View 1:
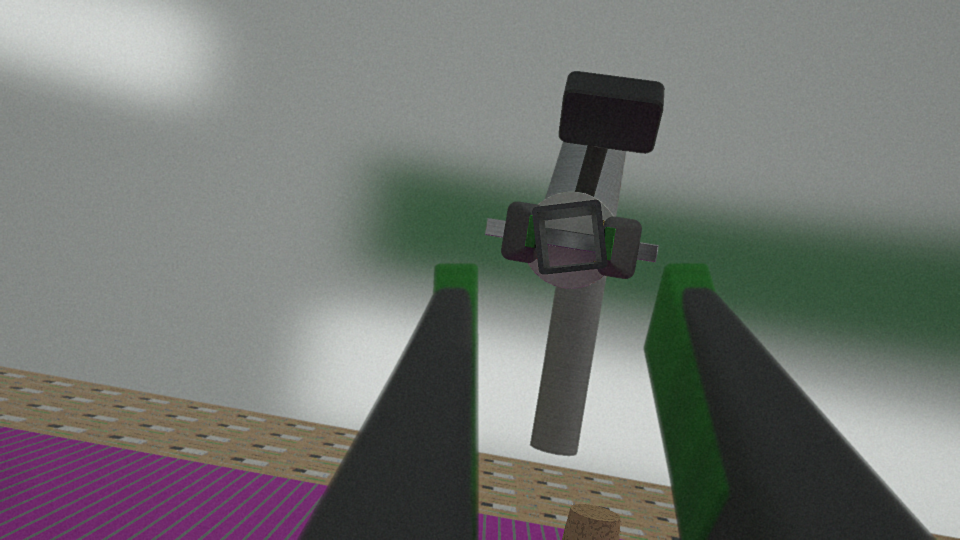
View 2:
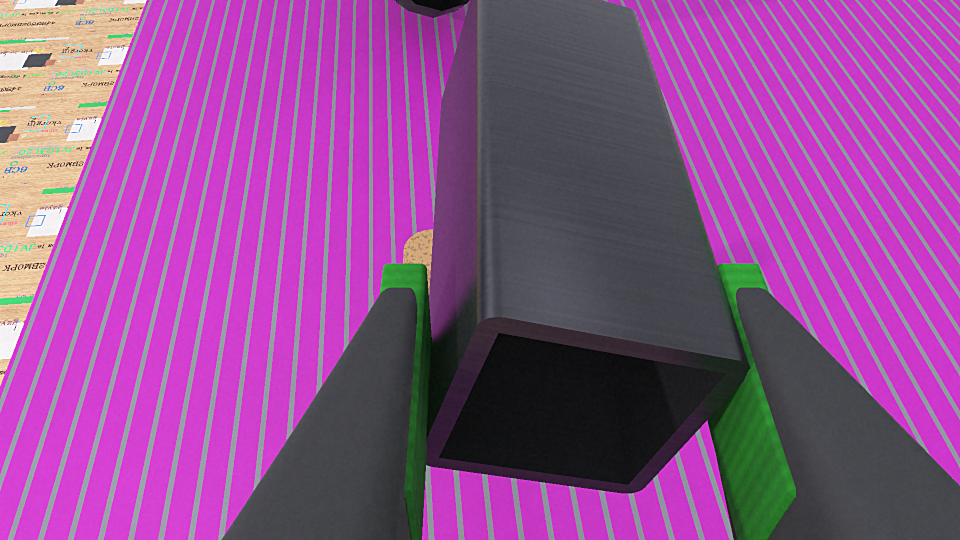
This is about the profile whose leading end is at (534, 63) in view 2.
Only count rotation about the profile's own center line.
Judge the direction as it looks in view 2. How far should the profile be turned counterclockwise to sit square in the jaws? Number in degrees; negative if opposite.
16
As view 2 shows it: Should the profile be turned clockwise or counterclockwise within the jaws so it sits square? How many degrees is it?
Counterclockwise, 16 degrees
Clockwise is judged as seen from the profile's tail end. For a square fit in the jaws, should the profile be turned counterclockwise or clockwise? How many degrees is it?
Counterclockwise, 16 degrees
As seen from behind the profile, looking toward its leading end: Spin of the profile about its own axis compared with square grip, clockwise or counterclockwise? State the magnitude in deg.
Clockwise, 16 degrees
